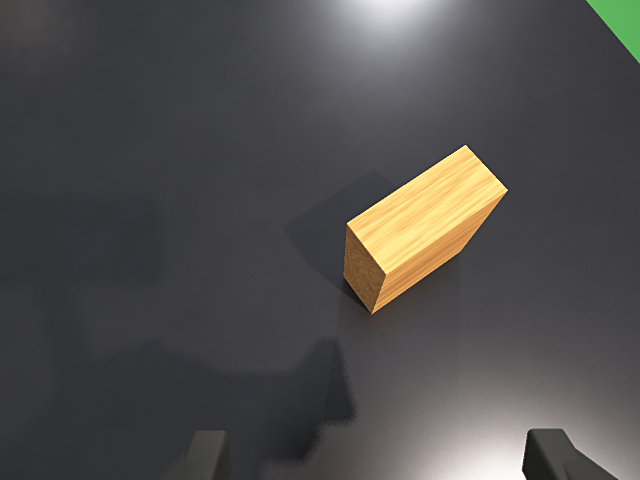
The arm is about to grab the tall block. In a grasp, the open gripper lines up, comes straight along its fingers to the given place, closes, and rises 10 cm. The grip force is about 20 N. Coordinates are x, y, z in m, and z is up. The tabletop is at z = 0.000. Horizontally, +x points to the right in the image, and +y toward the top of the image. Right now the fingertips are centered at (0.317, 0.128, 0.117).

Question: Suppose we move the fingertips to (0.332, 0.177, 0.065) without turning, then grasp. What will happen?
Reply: The fingers miss it, and close on air.

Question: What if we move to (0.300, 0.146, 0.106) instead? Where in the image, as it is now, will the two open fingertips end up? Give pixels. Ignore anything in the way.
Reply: (184, 374) and (436, 371)

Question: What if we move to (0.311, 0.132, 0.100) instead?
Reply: (221, 430) and (474, 428)

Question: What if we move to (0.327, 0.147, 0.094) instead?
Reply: (283, 375) and (518, 372)
